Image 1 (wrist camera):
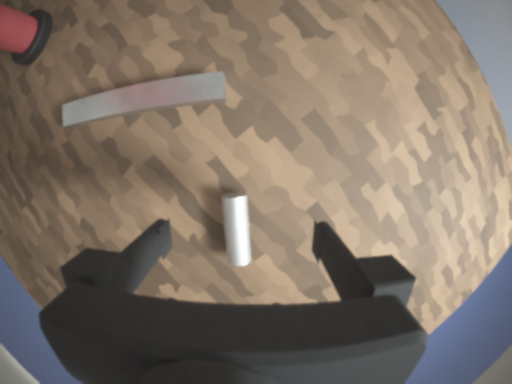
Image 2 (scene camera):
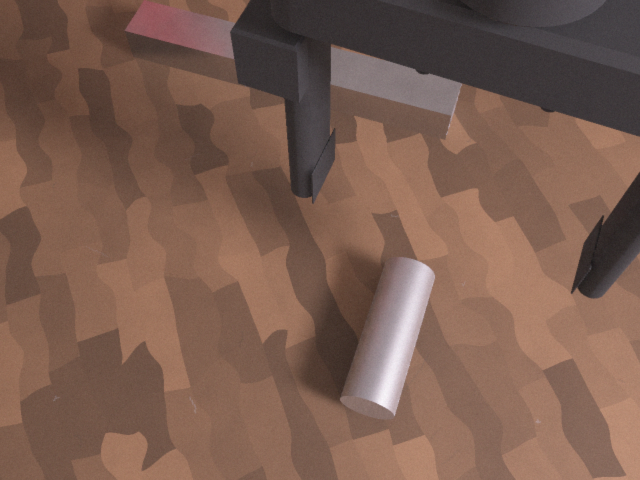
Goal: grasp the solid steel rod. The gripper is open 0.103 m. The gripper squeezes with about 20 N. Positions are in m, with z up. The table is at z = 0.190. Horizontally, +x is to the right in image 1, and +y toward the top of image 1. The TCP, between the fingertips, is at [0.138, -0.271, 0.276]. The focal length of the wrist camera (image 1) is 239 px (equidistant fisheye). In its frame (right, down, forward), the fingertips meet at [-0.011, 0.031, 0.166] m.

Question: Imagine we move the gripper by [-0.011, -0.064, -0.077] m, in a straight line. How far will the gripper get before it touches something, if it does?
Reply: All the way

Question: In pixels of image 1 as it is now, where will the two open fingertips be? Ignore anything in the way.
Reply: [190, 259] and [283, 262]

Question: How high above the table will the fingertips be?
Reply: 0.009 m
